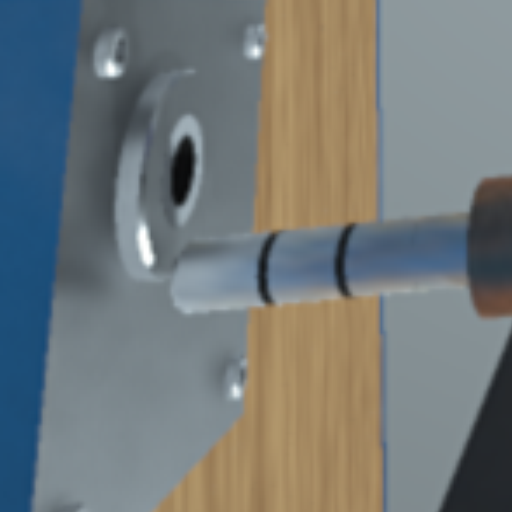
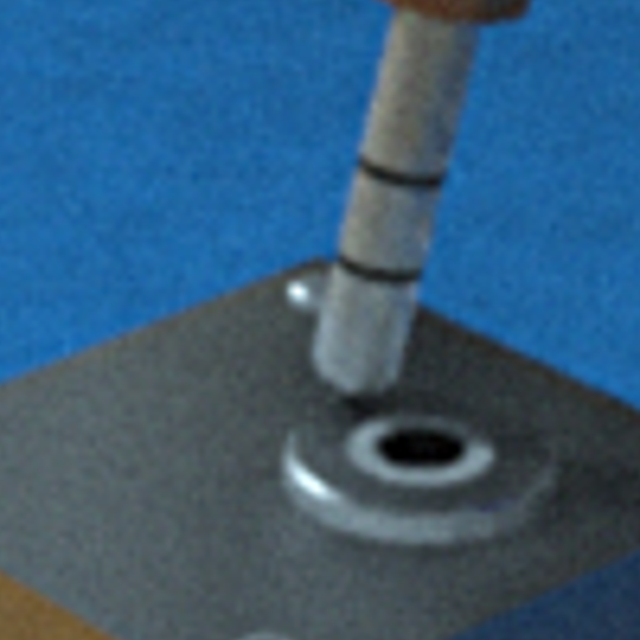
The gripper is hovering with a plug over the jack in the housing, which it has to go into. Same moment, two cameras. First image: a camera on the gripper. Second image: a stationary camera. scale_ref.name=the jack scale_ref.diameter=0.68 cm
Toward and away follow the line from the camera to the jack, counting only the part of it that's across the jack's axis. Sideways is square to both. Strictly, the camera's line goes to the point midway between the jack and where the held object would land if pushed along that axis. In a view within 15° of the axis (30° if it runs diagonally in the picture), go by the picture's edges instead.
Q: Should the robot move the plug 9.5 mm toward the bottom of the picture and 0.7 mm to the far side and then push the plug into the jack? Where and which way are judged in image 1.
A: Not yet. That move goes the wrong way. Tilt the plug's back end 10° to the far side, pivoting on its tip. Move the plug 9.5 mm toward the top of the picture and 0.7 mm to the far side. Then push it straight in.
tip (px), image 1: (183, 276)
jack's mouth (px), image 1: (182, 170)
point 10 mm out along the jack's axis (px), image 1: (285, 163)
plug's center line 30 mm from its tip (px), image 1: (486, 246)
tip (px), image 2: (351, 378)
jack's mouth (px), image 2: (420, 449)
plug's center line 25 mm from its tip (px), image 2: (428, 61)
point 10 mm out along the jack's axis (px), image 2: (429, 327)
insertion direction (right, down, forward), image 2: [0.06, 0.82, 0.57]
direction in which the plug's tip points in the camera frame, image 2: [-0.12, 0.85, 0.51]
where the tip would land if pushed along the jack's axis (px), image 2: (350, 395)
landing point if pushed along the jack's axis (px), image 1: (167, 277)

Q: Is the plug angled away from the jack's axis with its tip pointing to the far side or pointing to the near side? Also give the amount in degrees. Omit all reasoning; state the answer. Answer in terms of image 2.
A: near side, 6°
